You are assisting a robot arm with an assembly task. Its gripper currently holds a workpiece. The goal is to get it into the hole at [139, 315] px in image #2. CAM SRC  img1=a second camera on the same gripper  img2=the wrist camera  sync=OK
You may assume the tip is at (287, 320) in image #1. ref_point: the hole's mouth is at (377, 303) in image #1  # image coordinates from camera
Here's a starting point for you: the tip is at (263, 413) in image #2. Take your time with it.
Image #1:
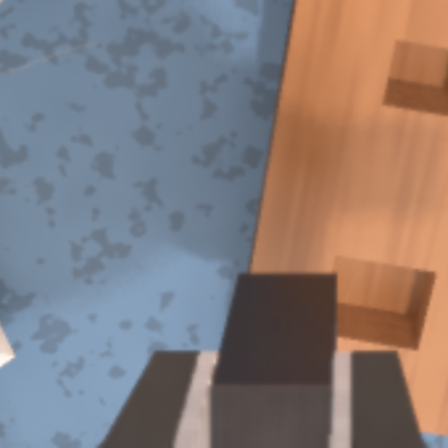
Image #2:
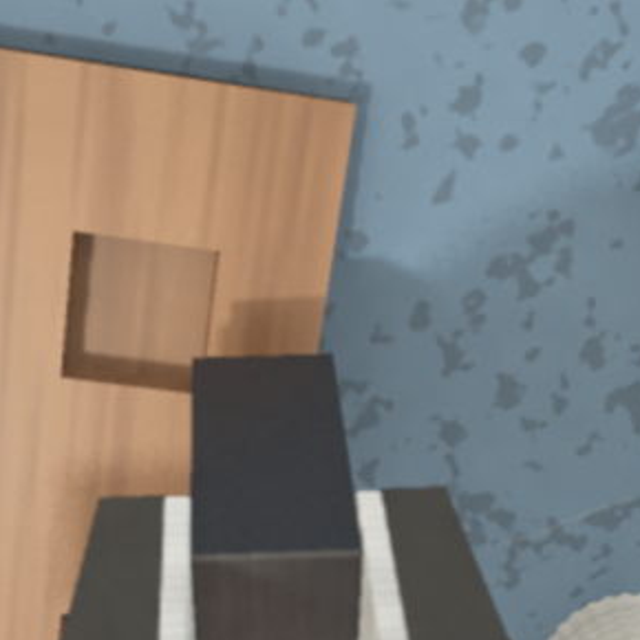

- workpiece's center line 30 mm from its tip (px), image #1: (274, 428)
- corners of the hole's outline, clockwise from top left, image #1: (335, 255), (437, 272), (417, 350), (319, 334)
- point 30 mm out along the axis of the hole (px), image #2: (135, 358)
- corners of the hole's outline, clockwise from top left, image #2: (72, 230), (219, 251), (201, 395), (60, 377)
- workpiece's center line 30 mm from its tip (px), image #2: (275, 587)
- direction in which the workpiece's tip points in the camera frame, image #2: [-0.04, -0.66, 0.75]
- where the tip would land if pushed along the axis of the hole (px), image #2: (253, 389)
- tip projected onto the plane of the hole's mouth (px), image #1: (296, 255)
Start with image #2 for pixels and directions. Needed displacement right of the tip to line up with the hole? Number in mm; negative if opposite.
-13.5
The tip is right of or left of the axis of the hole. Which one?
right
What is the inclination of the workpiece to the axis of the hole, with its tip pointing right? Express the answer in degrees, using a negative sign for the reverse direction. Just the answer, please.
2
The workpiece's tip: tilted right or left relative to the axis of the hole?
right
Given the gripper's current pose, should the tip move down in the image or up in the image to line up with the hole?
up
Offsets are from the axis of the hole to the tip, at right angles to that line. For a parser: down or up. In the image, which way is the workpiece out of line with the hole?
down
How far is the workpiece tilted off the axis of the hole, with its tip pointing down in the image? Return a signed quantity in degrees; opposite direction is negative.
-20
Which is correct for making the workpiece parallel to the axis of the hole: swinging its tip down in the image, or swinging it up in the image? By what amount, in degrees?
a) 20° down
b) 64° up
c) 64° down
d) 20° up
a
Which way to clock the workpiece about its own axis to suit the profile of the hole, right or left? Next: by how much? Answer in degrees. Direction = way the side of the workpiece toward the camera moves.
right, 10°
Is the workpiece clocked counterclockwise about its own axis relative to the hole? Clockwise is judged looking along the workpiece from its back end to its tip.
yes
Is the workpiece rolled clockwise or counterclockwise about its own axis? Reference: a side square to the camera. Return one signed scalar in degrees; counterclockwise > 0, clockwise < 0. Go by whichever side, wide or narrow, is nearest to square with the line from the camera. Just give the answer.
-3
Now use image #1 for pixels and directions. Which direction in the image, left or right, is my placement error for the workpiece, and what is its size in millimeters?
Left, 13.9 mm
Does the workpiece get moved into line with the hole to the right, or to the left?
right
